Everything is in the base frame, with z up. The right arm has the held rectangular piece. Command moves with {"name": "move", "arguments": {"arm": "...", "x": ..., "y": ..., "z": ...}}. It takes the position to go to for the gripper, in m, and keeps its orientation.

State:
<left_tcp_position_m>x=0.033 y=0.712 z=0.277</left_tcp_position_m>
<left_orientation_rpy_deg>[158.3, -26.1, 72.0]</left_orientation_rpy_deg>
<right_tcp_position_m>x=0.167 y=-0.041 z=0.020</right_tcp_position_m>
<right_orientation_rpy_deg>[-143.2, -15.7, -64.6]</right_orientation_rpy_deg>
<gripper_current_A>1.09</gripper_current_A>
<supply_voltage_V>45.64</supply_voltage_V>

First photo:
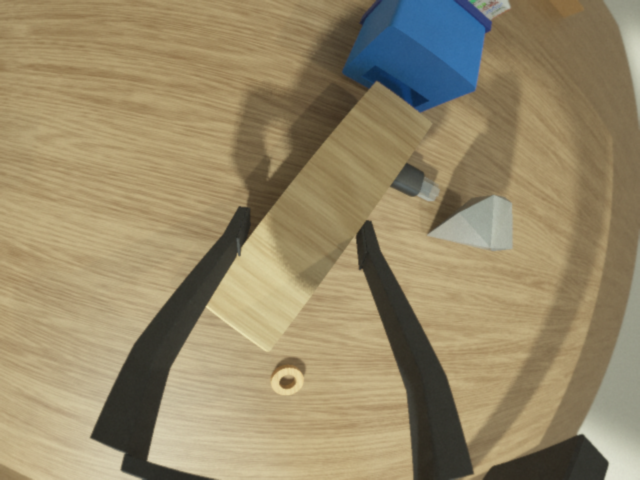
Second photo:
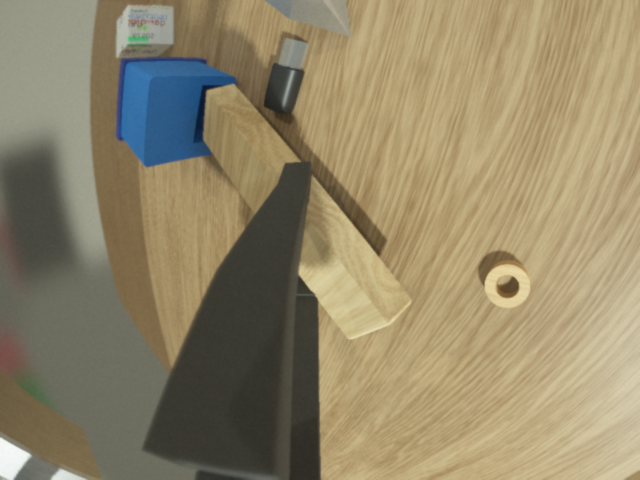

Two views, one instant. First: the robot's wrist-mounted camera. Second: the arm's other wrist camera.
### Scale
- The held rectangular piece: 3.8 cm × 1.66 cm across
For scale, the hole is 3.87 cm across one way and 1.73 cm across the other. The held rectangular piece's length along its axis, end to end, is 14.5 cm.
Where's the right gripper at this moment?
x=0.167 y=-0.041 z=0.020
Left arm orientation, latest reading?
[158.3, -26.1, 72.0]
